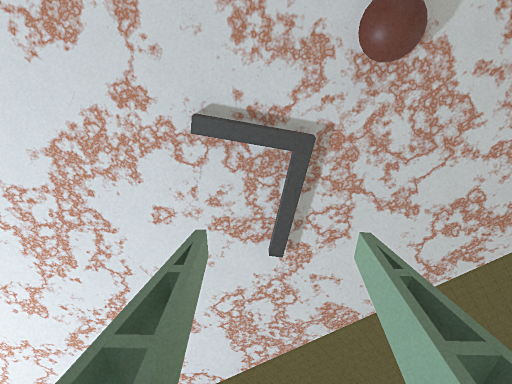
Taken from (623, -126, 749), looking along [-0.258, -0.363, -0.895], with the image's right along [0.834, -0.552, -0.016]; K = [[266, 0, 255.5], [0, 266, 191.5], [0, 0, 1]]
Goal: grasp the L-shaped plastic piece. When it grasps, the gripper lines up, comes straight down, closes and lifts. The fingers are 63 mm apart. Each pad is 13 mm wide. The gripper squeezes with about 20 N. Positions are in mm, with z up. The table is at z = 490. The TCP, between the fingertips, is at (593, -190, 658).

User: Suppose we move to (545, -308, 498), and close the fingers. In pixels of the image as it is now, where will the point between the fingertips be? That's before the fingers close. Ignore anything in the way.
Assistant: (289, 246)

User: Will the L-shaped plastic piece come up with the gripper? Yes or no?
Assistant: Yes

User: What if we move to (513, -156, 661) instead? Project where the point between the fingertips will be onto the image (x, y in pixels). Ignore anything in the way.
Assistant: (88, 275)

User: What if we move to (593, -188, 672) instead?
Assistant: (281, 264)

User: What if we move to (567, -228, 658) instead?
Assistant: (276, 318)
